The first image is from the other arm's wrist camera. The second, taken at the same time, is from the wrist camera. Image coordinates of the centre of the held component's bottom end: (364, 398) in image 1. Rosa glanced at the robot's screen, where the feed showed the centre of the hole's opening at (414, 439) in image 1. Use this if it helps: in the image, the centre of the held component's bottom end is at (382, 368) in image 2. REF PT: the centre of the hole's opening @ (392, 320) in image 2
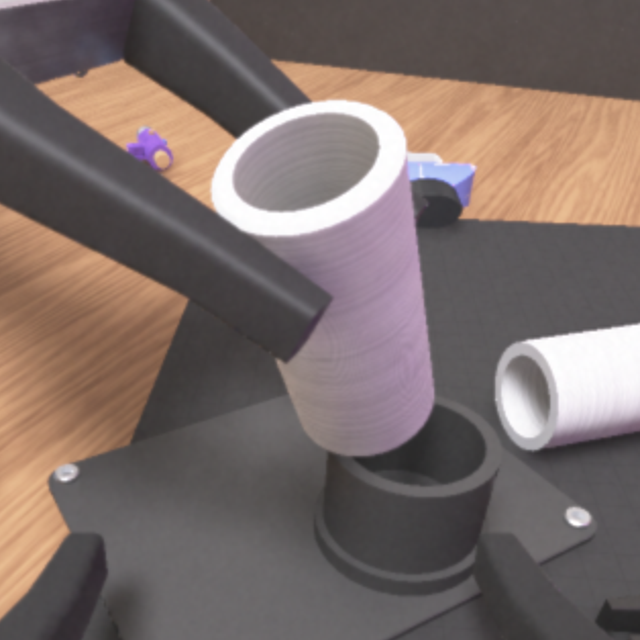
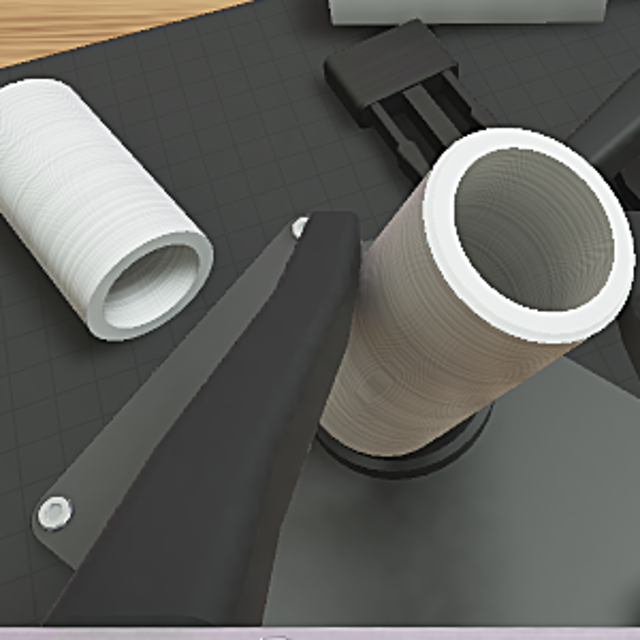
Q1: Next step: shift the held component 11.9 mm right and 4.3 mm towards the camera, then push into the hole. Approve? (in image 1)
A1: No. Swing the held component's upper end 11° right and 21° away from the camera, pivoting on its leading end. Then make that move, and guide it straight in.
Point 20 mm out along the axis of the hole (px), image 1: (427, 359)
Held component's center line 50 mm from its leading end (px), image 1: (317, 214)
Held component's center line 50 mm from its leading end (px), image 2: (502, 257)
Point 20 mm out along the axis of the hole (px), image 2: (386, 266)
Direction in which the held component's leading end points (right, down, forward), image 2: [-0.39, 0.50, 0.77]
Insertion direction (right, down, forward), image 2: [0.00, 0.63, 0.78]
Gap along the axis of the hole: 6.1 mm
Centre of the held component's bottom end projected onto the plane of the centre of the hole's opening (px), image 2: (384, 383)
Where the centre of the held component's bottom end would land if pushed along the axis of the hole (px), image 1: (362, 421)
